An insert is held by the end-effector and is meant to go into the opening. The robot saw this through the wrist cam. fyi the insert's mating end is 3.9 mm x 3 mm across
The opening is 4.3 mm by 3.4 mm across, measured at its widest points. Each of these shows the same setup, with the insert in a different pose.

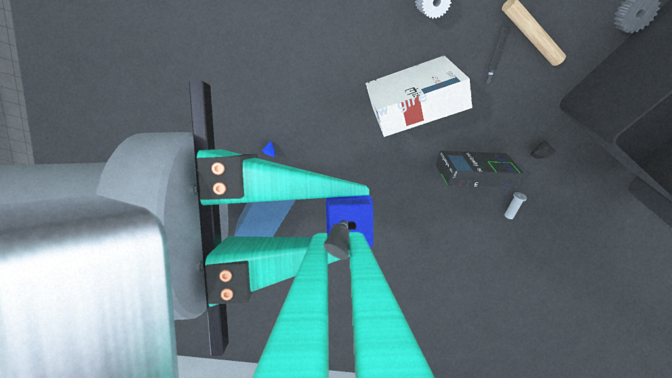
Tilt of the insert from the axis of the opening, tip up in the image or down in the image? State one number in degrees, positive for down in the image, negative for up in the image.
5

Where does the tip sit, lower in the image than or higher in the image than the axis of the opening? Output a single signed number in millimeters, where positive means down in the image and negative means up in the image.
-3

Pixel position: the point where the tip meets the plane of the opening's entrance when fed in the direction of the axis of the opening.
(343, 220)

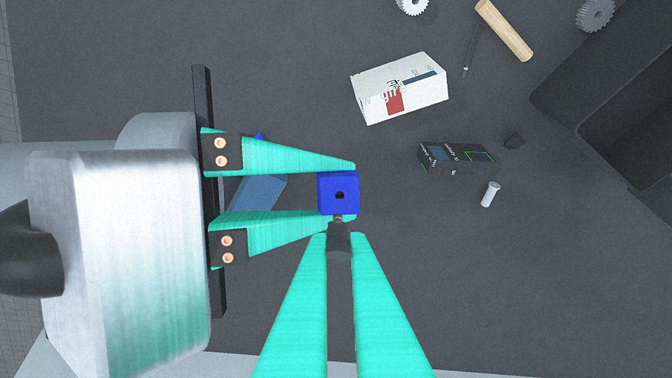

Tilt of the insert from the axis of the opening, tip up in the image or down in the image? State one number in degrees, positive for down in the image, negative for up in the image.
0

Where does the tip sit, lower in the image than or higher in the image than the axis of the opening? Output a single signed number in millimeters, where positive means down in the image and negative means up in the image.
5

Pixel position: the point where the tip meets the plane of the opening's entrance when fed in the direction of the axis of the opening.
(334, 205)

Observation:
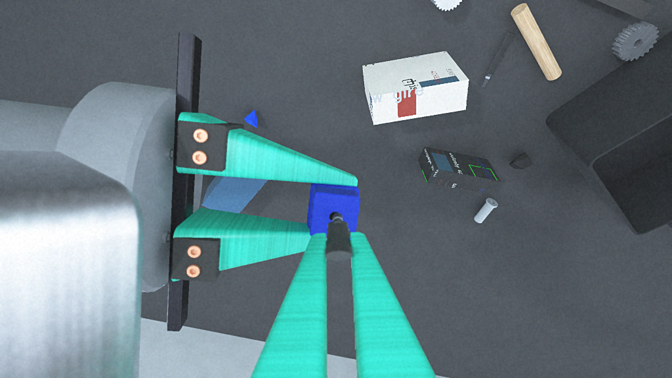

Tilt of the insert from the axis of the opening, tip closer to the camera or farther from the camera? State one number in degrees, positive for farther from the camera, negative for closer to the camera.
4

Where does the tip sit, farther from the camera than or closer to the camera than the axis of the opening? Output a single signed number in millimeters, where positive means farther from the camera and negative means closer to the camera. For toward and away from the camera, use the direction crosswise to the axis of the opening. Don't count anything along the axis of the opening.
0

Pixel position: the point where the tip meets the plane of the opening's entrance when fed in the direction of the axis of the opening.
(337, 215)

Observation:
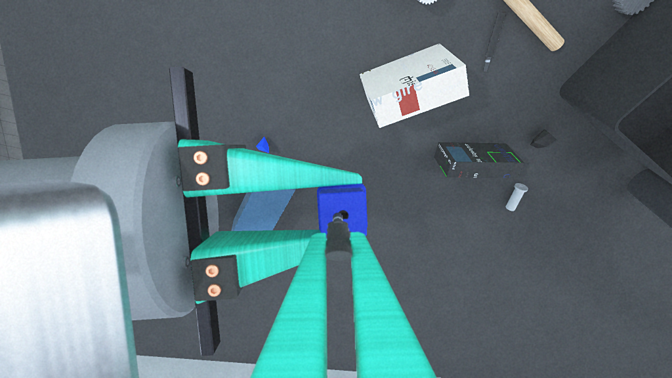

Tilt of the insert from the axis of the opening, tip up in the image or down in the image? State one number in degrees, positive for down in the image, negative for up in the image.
0

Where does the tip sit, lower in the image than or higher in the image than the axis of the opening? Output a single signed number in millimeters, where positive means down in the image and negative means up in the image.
0

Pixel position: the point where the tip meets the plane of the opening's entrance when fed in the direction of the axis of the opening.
(337, 216)

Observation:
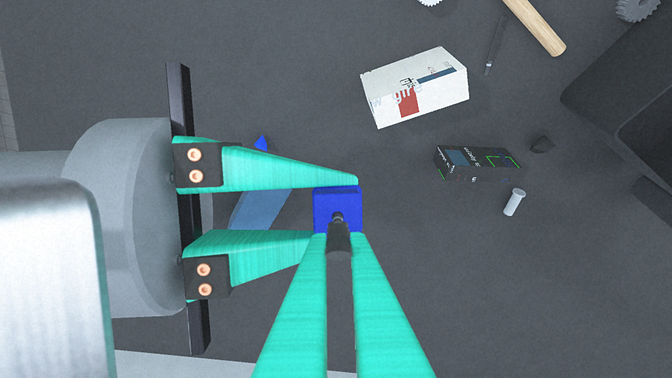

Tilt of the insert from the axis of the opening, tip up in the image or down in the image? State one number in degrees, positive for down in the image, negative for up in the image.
0

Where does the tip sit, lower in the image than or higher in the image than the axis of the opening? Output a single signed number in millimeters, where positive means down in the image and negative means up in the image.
0

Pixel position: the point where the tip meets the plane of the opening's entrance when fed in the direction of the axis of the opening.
(337, 217)

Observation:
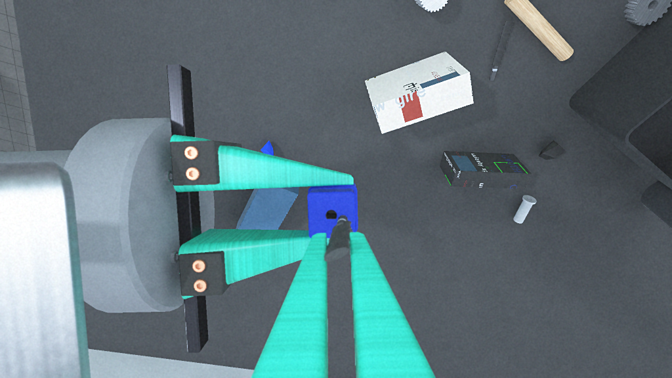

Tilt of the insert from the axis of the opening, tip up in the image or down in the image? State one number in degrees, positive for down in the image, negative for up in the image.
0

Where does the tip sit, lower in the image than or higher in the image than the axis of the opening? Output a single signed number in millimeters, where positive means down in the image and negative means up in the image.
1

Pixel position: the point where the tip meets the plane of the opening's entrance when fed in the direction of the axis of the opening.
(343, 219)

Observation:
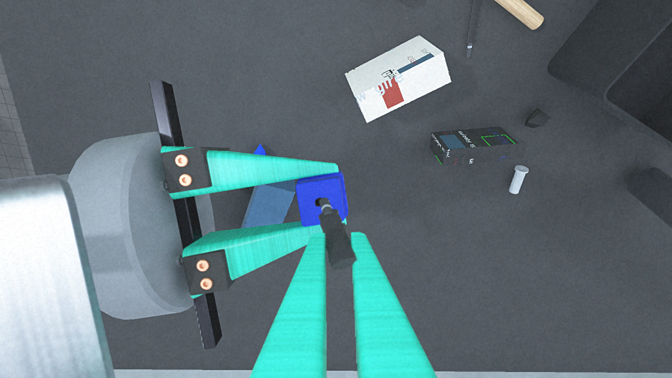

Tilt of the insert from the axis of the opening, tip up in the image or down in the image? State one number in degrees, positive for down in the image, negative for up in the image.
-11

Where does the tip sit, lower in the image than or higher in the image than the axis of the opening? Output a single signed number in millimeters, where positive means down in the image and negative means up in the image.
-2

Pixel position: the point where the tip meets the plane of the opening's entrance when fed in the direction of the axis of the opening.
(326, 198)

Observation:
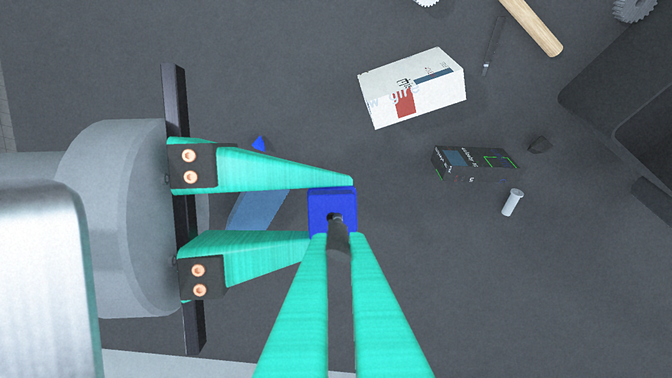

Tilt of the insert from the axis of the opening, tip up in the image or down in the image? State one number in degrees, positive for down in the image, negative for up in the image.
0

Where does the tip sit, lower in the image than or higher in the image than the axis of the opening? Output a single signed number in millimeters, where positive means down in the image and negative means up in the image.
0

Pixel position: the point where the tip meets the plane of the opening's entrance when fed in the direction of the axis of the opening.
(337, 216)
